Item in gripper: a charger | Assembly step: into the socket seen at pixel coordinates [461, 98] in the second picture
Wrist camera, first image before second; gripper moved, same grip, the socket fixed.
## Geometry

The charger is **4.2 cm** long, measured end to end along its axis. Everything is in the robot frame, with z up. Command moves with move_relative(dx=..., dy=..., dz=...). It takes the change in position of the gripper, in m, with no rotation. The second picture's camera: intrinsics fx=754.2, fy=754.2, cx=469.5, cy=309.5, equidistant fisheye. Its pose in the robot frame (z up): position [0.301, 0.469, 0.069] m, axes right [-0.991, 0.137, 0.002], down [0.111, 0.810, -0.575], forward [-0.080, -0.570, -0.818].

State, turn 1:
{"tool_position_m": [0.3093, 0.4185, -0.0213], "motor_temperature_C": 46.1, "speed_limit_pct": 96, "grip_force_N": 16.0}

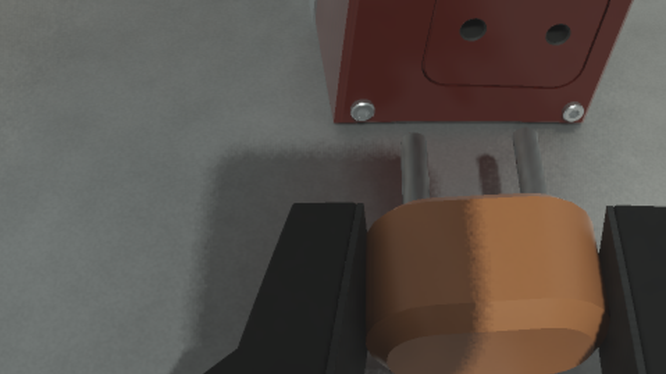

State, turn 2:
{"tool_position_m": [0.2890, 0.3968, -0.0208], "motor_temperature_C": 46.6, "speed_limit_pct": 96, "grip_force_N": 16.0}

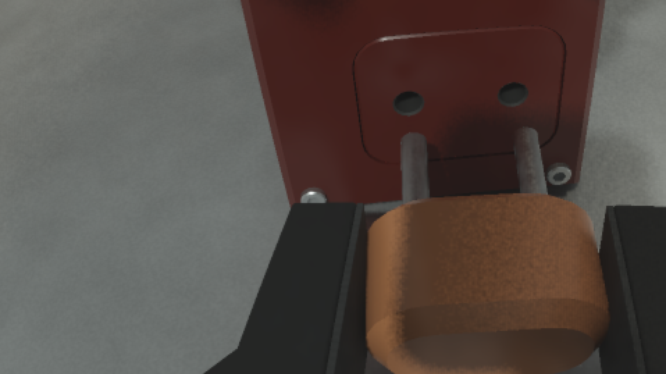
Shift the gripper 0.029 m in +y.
move_relative(dx=0.0000, dy=0.0290, dz=0.0000)
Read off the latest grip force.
16.0 N
